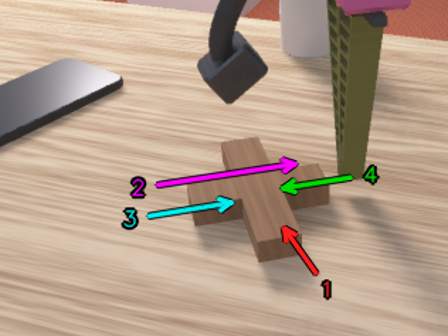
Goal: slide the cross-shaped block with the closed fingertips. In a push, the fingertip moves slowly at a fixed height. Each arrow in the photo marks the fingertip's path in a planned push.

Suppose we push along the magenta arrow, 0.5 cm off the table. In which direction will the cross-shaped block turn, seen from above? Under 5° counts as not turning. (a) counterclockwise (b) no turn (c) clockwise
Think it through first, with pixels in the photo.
The push goes from (157, 185) to (294, 163).
In the photo, it goes mostly right.
The center of mass is at (258, 193). Projected to the push's height, it's at (258, 198).
The push's line passes above the center of mass.
Pushing right, above the center of mass, turns it clockwise.
Answer: c
